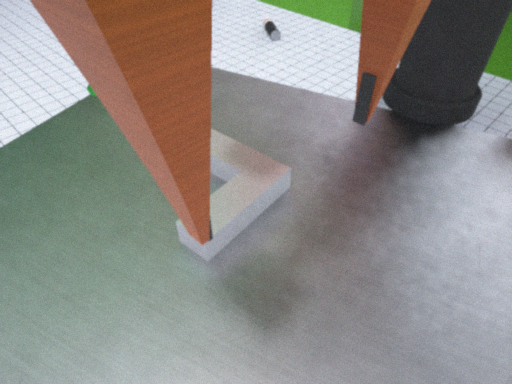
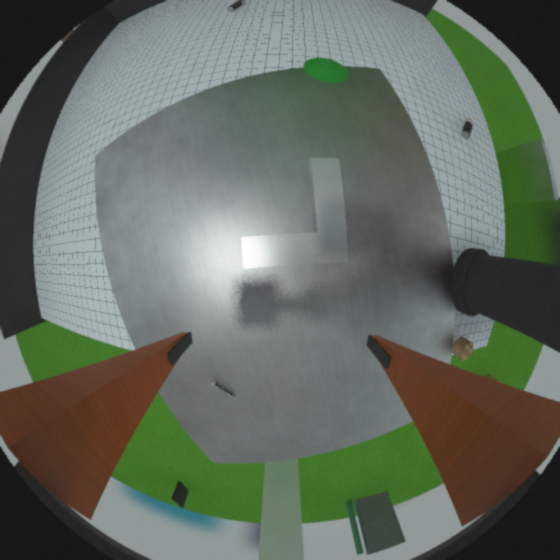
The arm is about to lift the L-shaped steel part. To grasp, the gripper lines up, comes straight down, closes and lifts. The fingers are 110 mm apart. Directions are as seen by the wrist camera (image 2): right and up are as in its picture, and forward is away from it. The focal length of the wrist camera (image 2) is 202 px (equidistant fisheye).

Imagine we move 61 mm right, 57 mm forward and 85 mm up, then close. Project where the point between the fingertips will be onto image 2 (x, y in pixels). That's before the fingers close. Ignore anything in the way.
(347, 227)

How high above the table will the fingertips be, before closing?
8 mm

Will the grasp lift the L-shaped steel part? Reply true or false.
true

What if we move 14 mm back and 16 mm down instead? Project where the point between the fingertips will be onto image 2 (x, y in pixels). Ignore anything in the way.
(279, 376)

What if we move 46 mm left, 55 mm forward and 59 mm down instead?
(231, 381)

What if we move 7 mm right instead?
(290, 342)

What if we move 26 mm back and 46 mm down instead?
(279, 431)

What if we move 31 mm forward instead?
(279, 329)

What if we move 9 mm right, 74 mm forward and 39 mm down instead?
(288, 356)

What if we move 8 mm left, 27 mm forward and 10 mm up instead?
(268, 318)
